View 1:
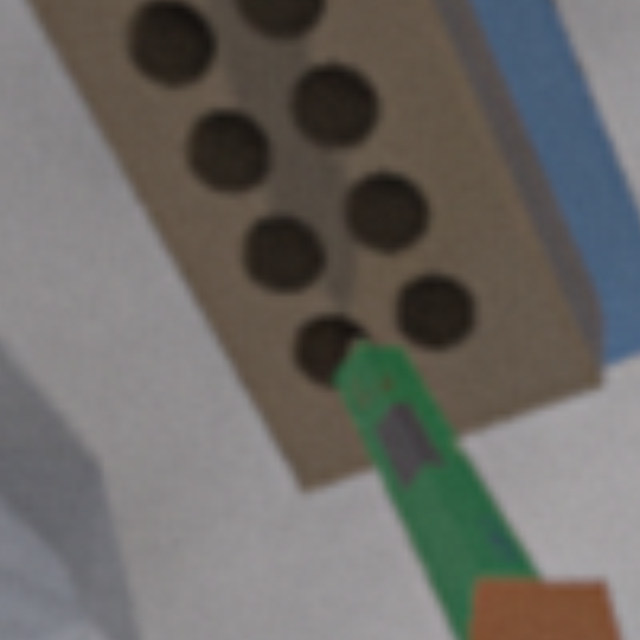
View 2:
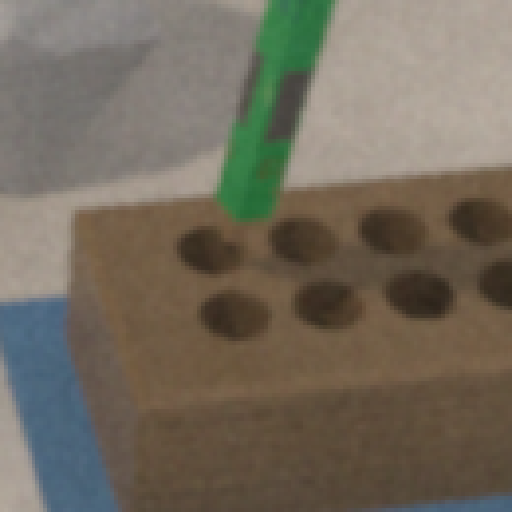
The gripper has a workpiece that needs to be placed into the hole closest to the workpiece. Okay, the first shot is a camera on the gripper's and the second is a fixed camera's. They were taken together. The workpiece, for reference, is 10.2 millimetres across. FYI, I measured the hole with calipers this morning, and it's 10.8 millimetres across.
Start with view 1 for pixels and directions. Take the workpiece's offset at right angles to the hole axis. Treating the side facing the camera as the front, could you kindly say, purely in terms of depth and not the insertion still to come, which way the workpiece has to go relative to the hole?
Toward the back

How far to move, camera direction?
4 mm away from the camera.

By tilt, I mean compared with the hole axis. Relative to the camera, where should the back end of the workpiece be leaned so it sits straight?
Away from the camera

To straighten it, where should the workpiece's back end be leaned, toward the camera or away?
It should be leaned away from the camera.

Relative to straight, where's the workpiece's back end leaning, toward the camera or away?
It's leaning toward the camera.

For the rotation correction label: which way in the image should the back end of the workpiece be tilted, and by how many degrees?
Left, 13.0°

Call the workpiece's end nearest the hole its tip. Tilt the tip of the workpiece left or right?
Right

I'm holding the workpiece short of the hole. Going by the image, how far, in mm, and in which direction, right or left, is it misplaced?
2 mm, right
